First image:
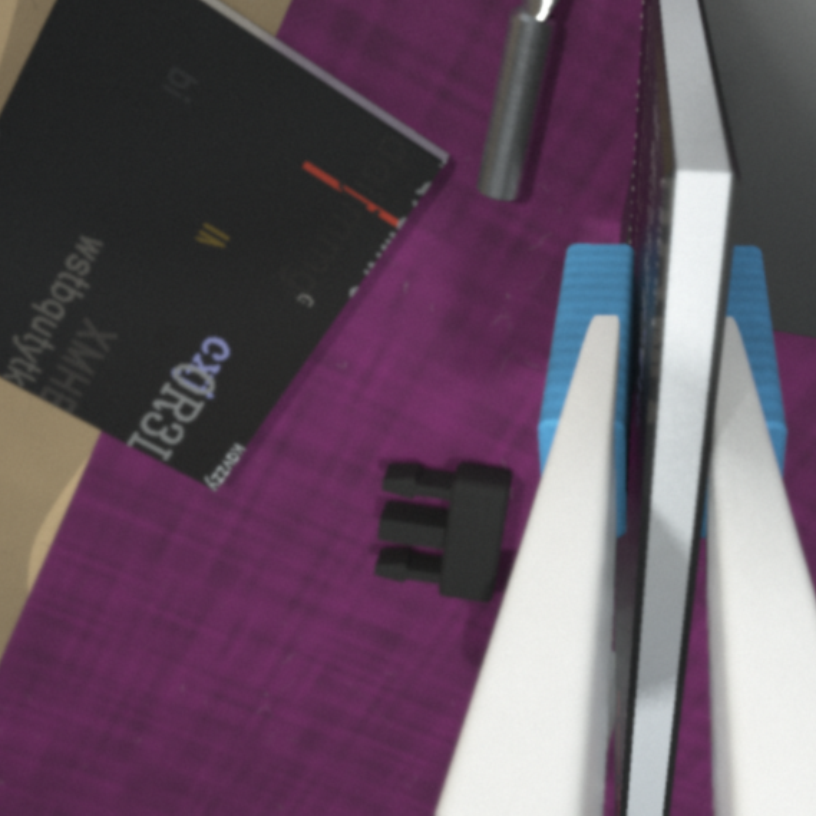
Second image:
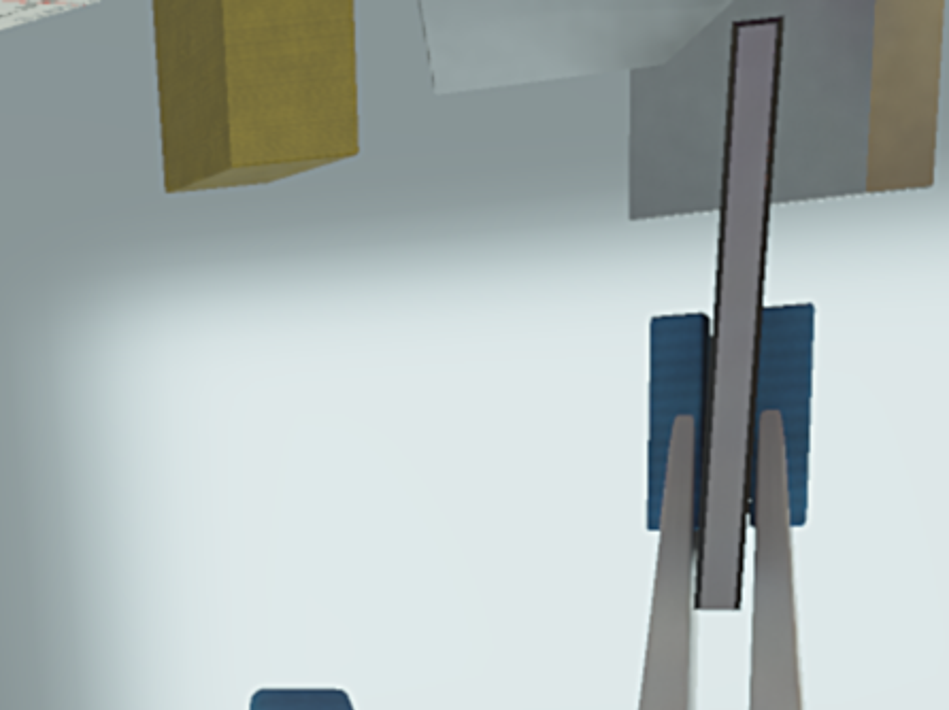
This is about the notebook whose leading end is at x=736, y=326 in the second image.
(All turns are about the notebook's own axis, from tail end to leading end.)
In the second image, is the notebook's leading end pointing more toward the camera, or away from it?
toward

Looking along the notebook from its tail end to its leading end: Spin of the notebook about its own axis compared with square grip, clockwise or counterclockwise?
counterclockwise

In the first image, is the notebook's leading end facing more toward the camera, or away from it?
away

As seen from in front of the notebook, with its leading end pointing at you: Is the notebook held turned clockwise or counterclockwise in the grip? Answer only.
clockwise

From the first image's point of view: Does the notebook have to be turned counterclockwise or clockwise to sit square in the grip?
clockwise
